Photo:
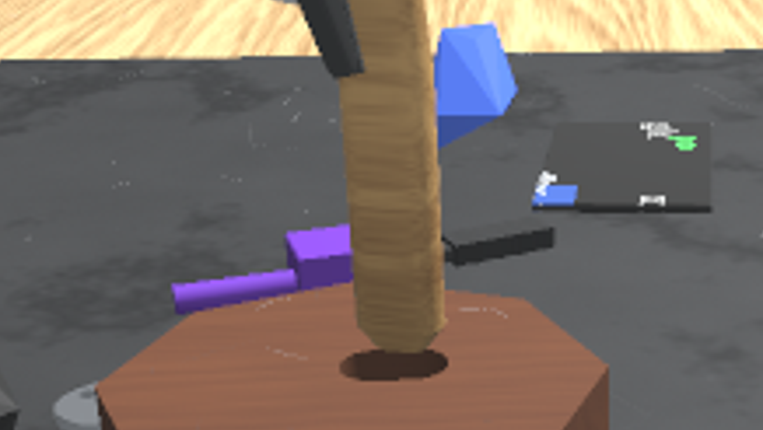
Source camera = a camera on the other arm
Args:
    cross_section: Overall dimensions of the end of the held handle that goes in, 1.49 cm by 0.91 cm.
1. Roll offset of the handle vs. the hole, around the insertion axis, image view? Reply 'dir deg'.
cw 20

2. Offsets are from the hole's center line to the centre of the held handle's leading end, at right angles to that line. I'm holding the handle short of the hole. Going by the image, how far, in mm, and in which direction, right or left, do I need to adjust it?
2 mm, left

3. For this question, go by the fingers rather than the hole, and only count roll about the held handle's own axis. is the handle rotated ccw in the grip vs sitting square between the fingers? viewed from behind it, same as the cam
yes
